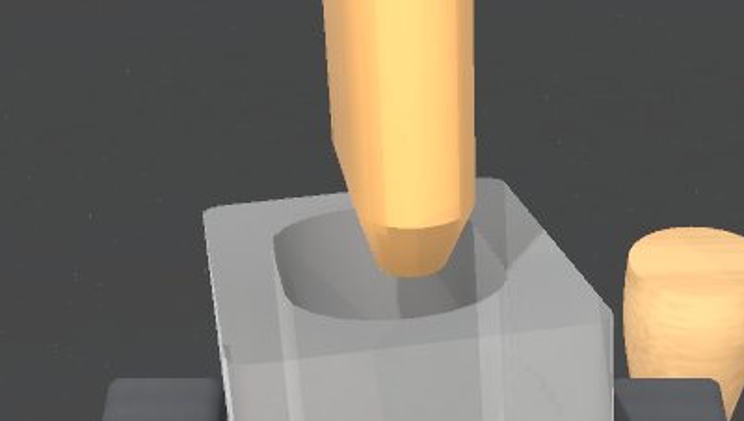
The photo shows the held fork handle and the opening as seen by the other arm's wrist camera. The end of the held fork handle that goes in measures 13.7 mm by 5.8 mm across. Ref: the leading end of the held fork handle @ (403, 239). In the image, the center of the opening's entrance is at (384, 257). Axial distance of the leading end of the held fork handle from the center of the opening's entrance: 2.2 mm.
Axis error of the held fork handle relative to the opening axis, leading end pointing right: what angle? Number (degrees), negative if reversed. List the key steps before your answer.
Leading end at (403, 239)
10 mm back along its center line: (396, 50)
If it were straight, that would be at (390, 42)
The difference has a component of 4.4 px right
At about 20.79 px/mm, that's 4.4 / 20.79 = 0.2 mm
Its rear end leans asin(0.2 / 10) = 1° that way, so its leading end points left
=> -1

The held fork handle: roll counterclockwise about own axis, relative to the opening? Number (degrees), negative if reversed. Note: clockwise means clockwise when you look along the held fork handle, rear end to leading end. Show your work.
Across its leading end, its midline runs from (370, 243) to (437, 235)
Matched to the opening, that would run from (370, 243) to (437, 235)
So it's rolled about 0°
=> 0

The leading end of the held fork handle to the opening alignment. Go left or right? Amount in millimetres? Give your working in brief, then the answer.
Leading end at (403, 239), opening at (384, 257)
Gap along the axis ≈ 2.2 mm
Pushed straight in, it lands at (406, 280)
Its miss has a component of 20.9 px right
Scale that way ≈ 18.85 px/mm
Offset = 20.9 / 18.85 = 1.1 mm
=> Left, 1.1 mm

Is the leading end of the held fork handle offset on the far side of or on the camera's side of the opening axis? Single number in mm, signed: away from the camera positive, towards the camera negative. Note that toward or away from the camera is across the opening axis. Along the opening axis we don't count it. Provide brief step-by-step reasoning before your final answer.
Leading end at (403, 239), opening at (384, 257)
Gap along the axis ≈ 2.2 mm
Pushed straight in, it lands at (406, 280)
Its miss has a component of 24.8 px towards the camera
Scale that way ≈ 6.12 px/mm
Offset = 24.8 / 6.12 = 4.1 mm
=> -4.1

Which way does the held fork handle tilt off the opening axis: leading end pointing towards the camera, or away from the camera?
Away
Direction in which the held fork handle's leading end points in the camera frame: [0.03, 0.83, 0.56]
